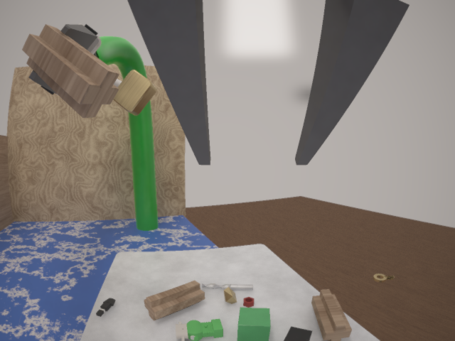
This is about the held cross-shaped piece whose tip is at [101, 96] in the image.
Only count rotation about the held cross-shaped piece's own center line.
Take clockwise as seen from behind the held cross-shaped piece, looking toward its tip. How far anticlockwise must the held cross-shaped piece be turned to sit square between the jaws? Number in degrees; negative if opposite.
+13

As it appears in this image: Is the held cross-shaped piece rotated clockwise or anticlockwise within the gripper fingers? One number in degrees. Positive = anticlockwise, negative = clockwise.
+13
